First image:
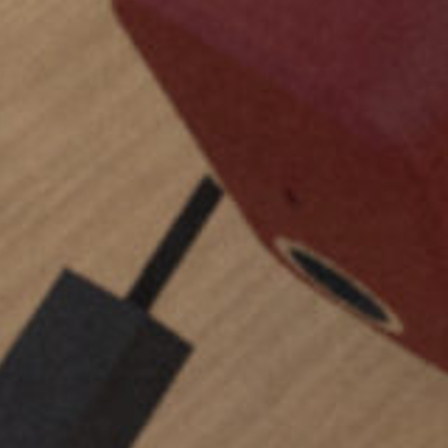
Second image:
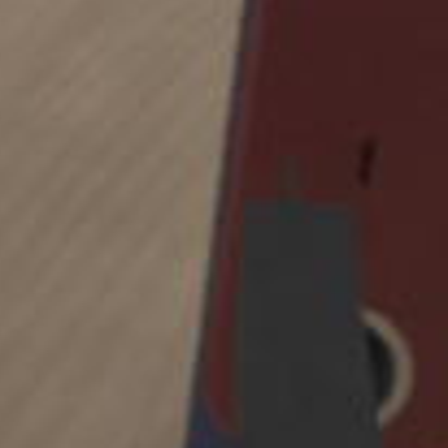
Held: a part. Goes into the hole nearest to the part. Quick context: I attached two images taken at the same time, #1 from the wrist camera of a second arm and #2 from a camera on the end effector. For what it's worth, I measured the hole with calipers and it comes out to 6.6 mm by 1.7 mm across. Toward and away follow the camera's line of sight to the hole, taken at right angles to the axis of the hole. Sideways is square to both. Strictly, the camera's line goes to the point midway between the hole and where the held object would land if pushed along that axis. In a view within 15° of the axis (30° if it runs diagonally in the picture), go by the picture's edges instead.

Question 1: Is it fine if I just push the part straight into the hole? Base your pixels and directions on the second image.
No. Tilt the part's rear end 3 degrees to the left and 5 degrees toward the viewer, pivoting on its tip. Twist it 4 degrees clockwise, as seen from its rear end. Move the part 9.5 mm to the right. Then push it straight in.
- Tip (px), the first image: (214, 181)
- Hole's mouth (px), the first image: (291, 197)
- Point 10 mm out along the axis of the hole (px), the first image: (234, 271)
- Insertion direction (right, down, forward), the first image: [0.55, -0.77, 0.33]
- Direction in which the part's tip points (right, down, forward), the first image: [0.49, -0.83, 0.29]
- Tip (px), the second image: (285, 175)
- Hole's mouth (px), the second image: (365, 162)
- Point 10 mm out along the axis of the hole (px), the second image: (368, 202)
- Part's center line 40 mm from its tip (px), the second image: (301, 409)
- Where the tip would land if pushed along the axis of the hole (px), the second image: (286, 164)
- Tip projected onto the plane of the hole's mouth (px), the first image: (228, 162)
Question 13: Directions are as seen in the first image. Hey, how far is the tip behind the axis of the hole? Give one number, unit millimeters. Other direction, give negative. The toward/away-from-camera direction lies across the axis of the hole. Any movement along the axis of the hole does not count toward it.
5.5
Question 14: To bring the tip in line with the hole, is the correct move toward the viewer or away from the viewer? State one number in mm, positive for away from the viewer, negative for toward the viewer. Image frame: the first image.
-5.5
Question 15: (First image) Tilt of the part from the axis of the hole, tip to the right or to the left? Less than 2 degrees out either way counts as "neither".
Left
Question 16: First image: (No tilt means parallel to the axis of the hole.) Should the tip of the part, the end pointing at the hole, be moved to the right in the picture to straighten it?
Yes
